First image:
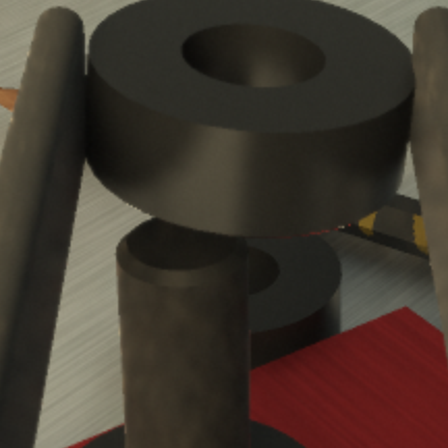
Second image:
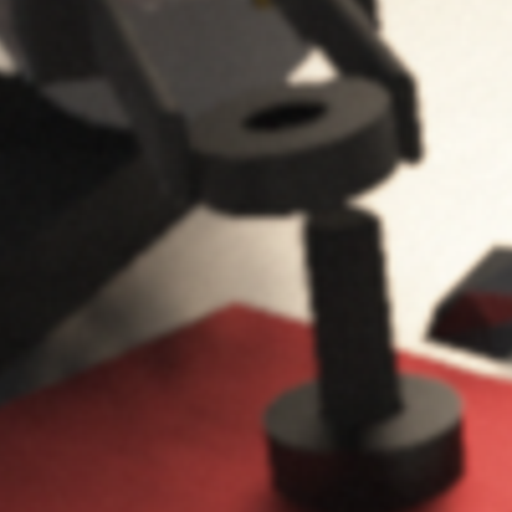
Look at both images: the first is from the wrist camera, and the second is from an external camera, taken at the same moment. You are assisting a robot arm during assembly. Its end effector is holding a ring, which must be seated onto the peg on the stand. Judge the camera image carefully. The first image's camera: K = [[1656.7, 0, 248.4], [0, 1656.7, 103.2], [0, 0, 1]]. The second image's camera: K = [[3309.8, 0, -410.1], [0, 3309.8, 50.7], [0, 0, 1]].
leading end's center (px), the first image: (244, 154)
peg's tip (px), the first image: (181, 240)
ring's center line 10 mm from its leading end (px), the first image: (252, 63)
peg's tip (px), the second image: (340, 216)
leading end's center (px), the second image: (299, 181)
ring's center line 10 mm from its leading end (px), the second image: (286, 121)
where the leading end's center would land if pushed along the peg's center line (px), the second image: (304, 229)
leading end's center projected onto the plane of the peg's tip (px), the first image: (245, 224)
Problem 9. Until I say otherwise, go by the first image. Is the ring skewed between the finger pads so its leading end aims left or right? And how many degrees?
5 degrees left
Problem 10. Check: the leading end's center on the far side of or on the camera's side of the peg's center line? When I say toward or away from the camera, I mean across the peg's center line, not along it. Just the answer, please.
far side
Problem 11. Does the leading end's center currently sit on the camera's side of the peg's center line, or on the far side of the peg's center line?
far side
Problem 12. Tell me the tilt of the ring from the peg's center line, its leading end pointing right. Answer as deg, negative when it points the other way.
-5
